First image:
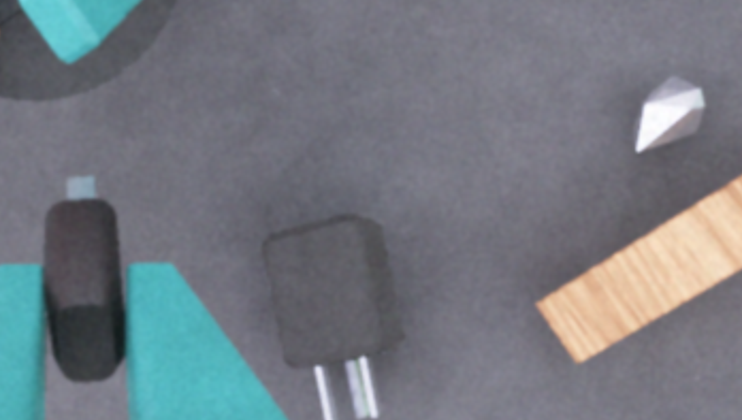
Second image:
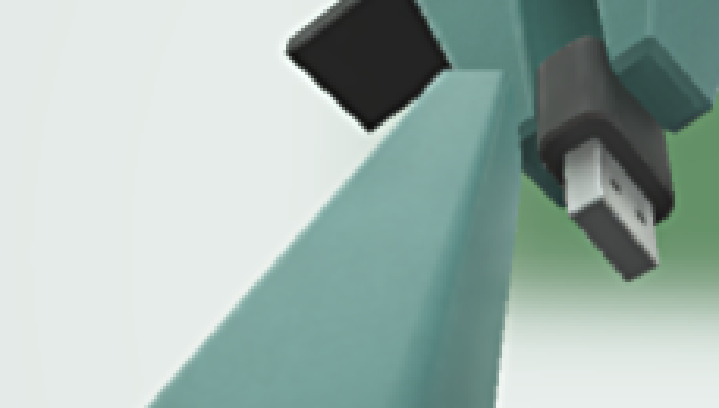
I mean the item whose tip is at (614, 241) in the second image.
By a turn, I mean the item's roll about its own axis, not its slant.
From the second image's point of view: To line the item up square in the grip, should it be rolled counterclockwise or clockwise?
counterclockwise
